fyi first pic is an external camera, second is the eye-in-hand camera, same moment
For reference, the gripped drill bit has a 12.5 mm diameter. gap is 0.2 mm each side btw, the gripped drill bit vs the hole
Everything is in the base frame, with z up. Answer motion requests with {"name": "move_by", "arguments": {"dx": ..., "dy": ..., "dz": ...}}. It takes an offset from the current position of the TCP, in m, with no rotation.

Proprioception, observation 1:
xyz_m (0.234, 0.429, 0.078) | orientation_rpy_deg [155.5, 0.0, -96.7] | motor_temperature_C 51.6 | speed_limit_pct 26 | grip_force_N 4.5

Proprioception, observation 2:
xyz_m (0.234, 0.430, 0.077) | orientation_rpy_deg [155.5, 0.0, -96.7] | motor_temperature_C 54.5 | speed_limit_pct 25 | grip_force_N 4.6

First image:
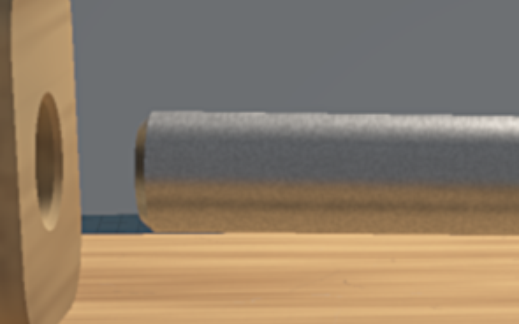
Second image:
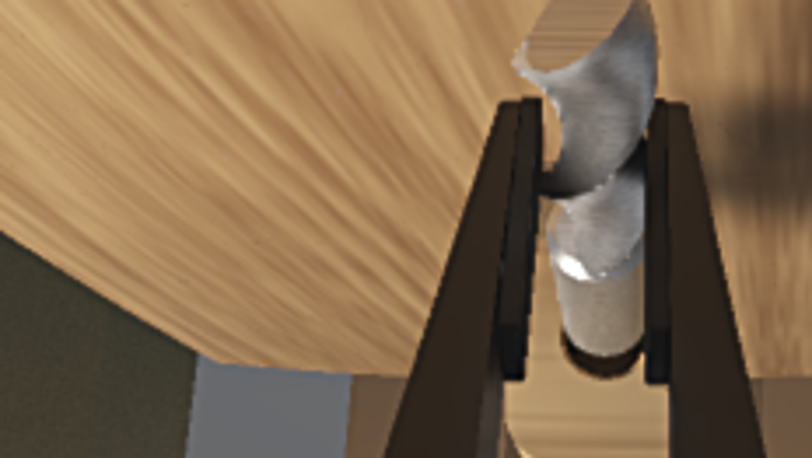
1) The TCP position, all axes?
(0.234, 0.430, 0.077)
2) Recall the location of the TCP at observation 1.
(0.234, 0.429, 0.078)
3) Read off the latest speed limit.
25%
